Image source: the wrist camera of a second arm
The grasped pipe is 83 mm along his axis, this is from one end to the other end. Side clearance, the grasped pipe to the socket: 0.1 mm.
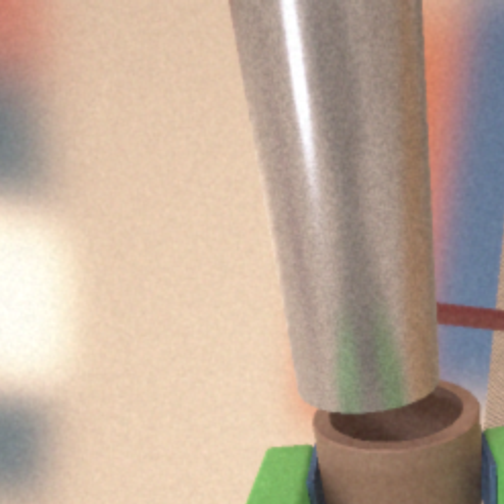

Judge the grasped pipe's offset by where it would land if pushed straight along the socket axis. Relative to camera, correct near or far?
Far

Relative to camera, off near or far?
Near

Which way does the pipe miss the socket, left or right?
left

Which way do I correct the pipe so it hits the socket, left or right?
right

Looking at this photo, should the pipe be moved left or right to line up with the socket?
It should be moved right.
